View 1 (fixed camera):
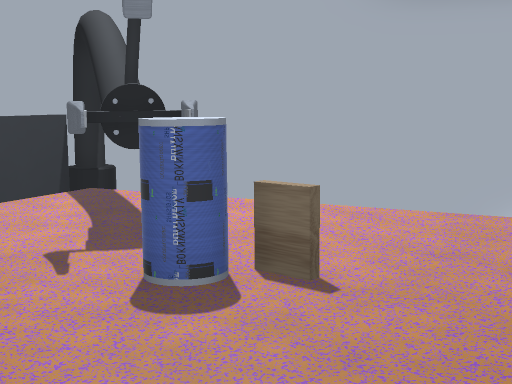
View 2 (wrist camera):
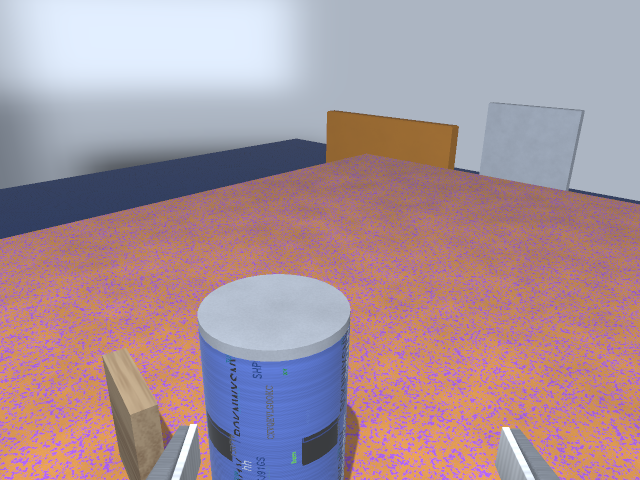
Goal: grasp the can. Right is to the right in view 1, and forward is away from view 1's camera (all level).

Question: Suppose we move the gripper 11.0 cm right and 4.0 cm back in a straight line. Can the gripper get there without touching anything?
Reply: No.
